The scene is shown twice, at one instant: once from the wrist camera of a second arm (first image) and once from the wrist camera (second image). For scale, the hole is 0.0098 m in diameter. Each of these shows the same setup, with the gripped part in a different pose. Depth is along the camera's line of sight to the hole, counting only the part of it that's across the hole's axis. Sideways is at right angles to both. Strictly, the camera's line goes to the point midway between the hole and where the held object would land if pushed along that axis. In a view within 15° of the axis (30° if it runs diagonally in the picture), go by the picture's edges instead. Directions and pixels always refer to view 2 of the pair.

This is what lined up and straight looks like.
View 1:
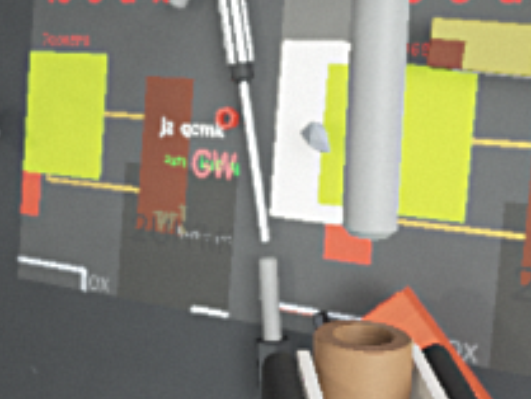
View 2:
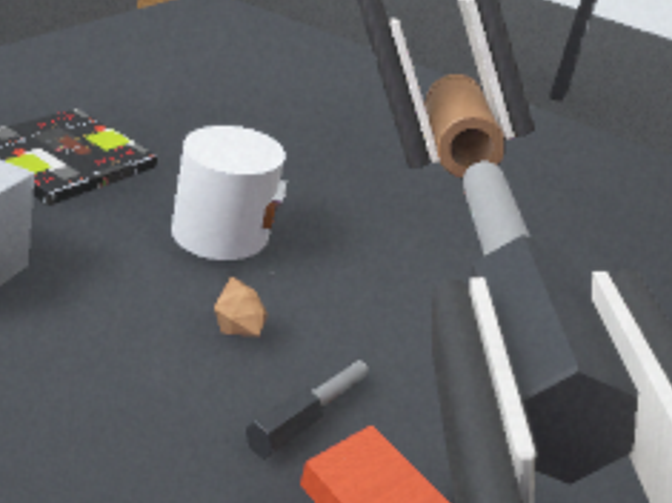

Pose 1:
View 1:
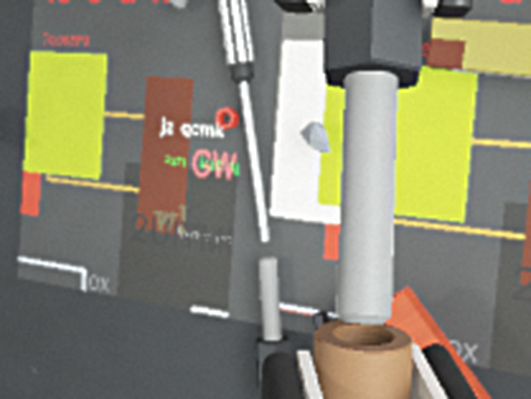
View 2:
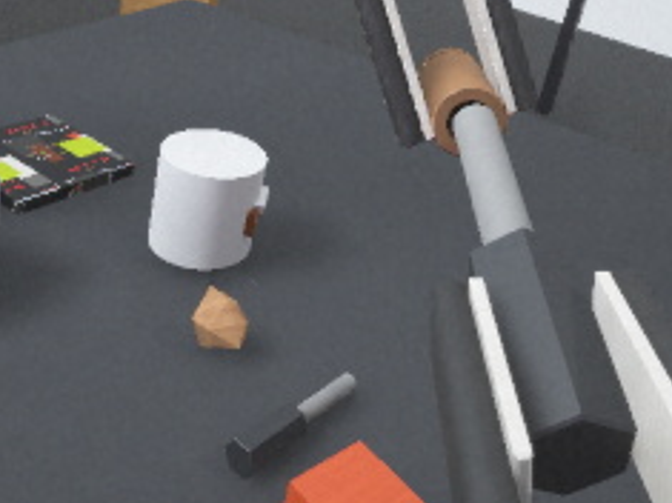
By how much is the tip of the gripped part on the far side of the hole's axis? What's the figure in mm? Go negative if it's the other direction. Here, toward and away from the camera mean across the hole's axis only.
-1.6
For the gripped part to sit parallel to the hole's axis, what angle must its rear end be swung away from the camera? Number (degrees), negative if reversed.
-16
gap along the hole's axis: 2.5 mm

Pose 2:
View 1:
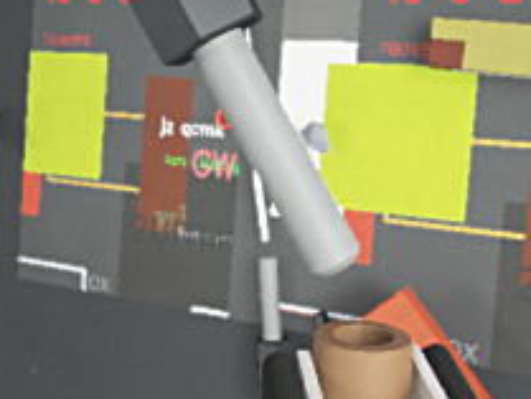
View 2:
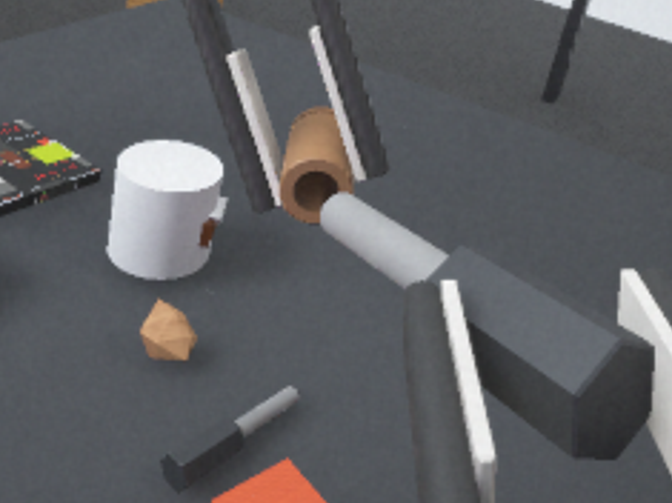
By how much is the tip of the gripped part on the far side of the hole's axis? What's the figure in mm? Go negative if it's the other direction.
-1.3
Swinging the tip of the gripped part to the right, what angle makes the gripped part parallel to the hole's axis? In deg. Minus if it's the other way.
30
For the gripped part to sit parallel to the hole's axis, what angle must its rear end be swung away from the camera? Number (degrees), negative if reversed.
7
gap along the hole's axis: 10.9 mm

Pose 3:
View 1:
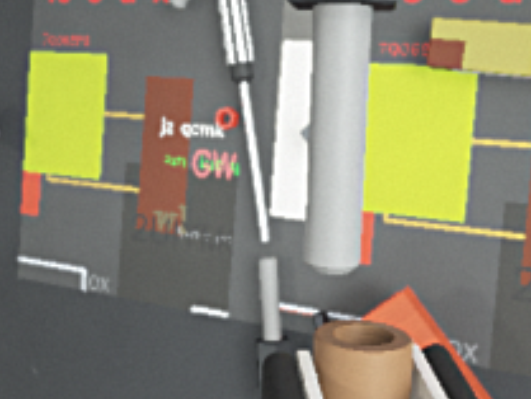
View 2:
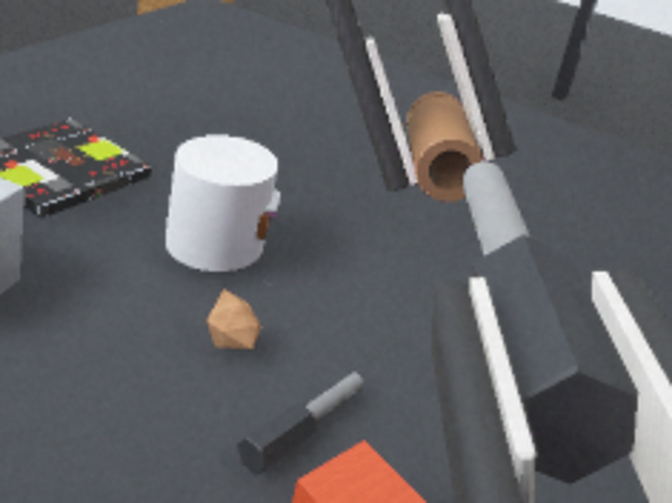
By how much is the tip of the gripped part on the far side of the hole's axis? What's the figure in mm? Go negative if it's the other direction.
-1.3
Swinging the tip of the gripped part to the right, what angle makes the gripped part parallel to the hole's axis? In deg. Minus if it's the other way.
0
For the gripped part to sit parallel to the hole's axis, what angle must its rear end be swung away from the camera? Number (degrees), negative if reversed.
0
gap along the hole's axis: 10.9 mm

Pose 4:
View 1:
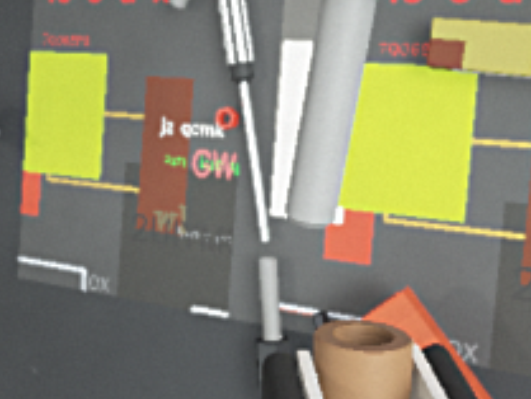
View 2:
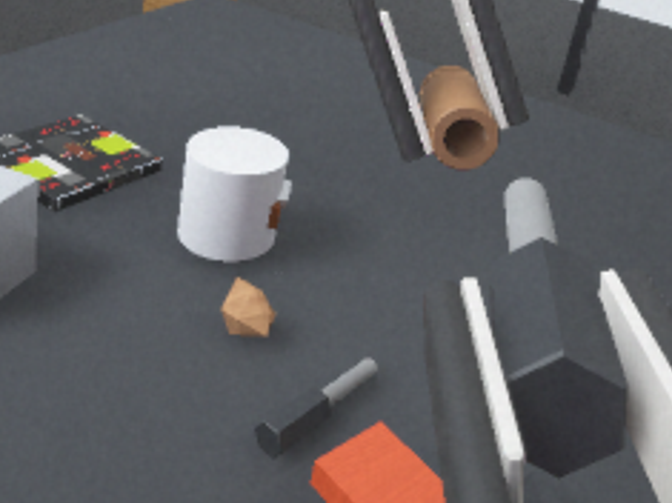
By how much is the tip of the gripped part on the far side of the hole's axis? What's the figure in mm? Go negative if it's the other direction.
10.0
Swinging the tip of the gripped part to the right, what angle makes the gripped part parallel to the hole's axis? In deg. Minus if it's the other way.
-6
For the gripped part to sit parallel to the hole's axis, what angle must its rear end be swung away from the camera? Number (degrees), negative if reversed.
7
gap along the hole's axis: 16.0 mm

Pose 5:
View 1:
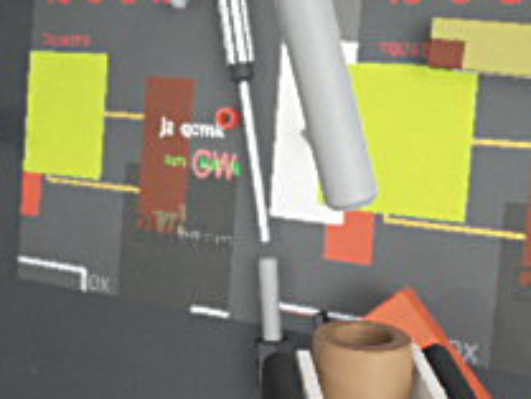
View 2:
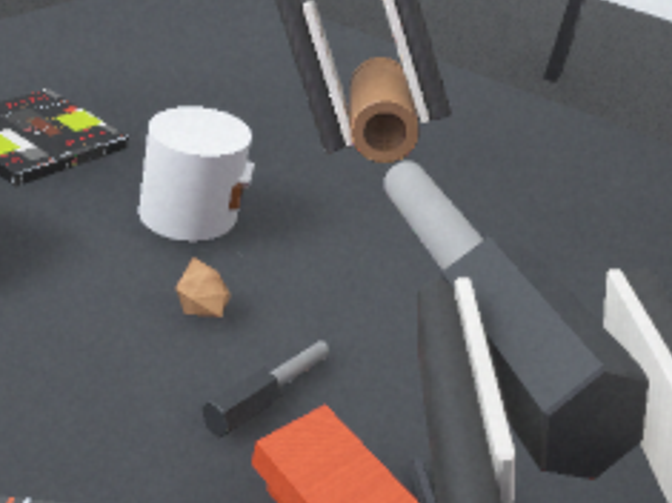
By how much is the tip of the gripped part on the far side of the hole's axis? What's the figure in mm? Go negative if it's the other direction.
2.0
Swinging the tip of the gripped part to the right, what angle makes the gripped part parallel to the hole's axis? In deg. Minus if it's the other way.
16
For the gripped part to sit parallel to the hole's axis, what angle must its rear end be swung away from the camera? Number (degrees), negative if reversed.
-2
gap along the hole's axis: 19.9 mm
